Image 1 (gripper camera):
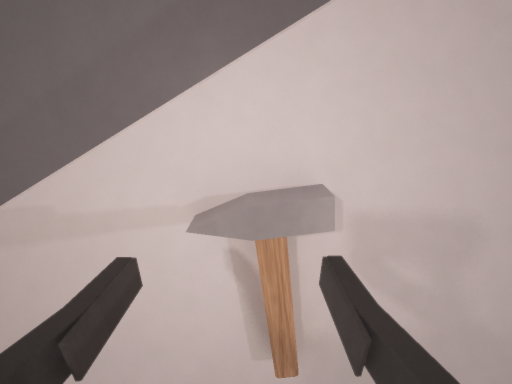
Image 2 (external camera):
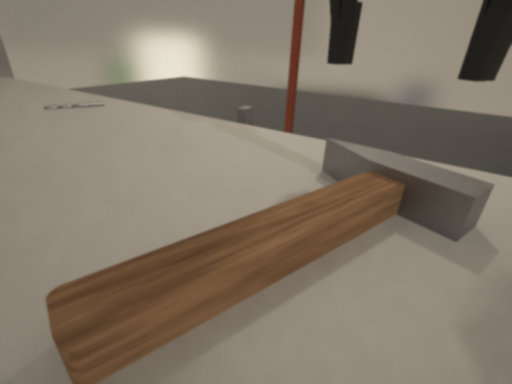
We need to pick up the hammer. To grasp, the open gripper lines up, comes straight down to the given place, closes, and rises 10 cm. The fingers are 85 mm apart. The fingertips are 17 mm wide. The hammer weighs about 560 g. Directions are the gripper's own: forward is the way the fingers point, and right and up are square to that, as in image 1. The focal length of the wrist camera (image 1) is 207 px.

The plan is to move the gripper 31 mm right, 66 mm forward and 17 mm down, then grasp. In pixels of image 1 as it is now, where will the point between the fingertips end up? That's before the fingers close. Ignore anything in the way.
(278, 230)

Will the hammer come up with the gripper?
No
